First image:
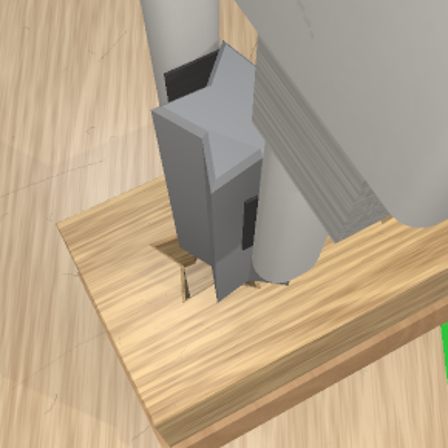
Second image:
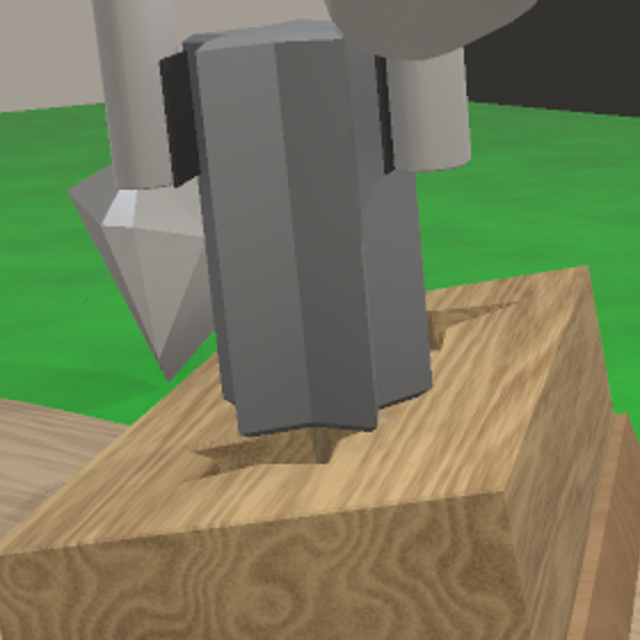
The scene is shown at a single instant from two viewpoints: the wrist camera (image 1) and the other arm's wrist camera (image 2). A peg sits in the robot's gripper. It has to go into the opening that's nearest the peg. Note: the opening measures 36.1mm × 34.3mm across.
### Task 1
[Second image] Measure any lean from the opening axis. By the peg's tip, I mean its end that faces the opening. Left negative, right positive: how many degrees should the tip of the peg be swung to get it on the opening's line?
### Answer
5.8°
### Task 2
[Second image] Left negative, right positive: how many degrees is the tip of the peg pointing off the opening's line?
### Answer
-5.8°
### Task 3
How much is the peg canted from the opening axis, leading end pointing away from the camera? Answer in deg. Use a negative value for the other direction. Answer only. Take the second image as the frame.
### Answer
3.6
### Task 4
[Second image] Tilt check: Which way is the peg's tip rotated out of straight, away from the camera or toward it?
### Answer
The tip is rotated 3.6° away from the camera.
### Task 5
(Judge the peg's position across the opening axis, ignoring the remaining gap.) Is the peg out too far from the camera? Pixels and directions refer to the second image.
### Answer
Yes
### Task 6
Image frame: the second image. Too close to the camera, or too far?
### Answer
Too far.
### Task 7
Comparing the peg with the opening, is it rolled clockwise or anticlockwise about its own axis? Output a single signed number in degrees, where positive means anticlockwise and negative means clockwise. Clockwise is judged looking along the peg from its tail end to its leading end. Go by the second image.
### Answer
3.8
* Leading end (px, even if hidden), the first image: [239, 251]
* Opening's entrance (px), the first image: [212, 250]
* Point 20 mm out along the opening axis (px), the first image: [208, 211]
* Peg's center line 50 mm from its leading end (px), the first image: [245, 149]
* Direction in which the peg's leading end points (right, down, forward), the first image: [0.02, 0.29, 0.96]
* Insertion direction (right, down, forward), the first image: [0.05, 0.40, 0.91]
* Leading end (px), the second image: [322, 410]
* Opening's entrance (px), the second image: [279, 442]
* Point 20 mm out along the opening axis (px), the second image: [254, 324]
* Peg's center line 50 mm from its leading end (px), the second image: [292, 106]
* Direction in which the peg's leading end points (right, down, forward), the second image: [0.10, 0.96, 0.27]
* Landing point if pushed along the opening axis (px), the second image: [325, 426]
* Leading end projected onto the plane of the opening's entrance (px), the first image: [239, 256]
